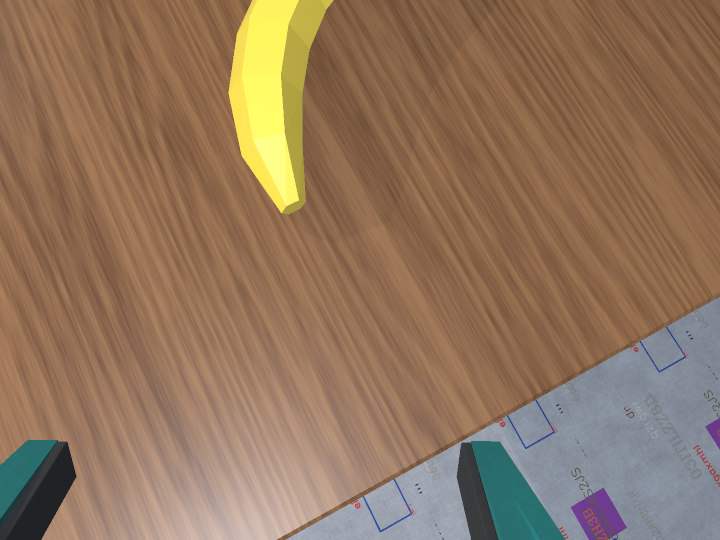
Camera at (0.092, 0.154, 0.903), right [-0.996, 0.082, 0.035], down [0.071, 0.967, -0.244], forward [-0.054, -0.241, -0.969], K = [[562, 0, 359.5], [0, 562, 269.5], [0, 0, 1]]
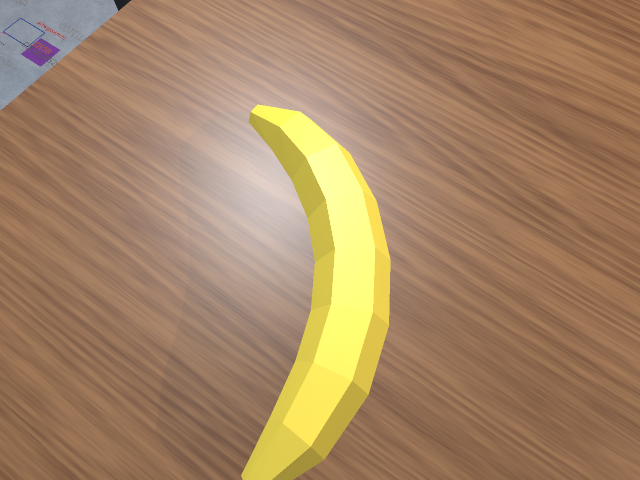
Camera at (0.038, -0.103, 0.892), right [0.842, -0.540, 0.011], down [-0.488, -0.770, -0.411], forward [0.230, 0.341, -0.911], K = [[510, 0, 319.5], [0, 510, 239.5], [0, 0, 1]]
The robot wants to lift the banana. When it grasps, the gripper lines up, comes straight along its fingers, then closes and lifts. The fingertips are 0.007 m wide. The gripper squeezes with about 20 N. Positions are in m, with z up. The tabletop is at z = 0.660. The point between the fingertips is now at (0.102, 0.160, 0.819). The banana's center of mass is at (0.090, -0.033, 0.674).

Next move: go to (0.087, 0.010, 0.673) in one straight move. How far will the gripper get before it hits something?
About 0.189 m
